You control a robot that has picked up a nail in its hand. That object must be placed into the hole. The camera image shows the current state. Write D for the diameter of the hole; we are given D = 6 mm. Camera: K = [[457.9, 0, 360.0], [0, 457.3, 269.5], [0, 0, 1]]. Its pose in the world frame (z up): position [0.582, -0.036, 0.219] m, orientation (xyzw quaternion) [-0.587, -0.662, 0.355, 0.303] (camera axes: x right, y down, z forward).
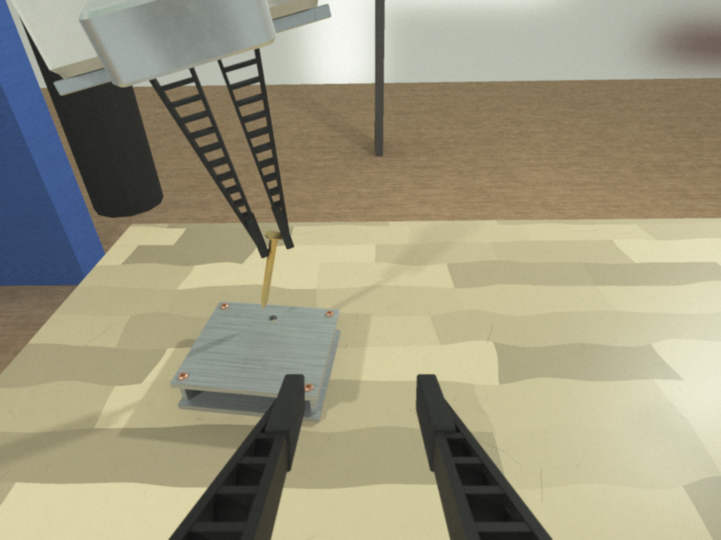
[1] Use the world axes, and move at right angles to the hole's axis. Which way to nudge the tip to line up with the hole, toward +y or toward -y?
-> +y
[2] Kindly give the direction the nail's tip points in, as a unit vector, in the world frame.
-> [0.11, -0.23, -0.97]
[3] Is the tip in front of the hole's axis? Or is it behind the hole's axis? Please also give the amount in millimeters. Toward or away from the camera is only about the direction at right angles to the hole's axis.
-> In front, 3.8 mm
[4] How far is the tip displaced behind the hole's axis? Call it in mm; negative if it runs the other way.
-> -3.8
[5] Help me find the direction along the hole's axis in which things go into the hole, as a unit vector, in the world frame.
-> [0.00, 0.00, -1.00]
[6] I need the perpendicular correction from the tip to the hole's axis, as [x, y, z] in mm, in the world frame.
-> [-5.5, 3.4, 0.0]
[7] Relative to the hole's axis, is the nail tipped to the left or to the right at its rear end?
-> Right
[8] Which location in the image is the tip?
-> [263, 309]
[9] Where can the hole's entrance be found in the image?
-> [272, 318]
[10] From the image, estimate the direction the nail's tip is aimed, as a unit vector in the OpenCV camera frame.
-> [-0.23, 0.85, 0.48]
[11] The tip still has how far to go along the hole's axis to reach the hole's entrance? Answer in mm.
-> 12.0 mm
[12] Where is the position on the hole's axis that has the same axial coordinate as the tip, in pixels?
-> [270, 304]
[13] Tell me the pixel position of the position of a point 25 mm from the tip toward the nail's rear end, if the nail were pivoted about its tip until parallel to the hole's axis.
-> [257, 277]
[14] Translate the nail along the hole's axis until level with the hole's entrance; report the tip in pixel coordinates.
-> [265, 323]
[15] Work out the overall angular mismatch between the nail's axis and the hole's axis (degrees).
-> 15 degrees
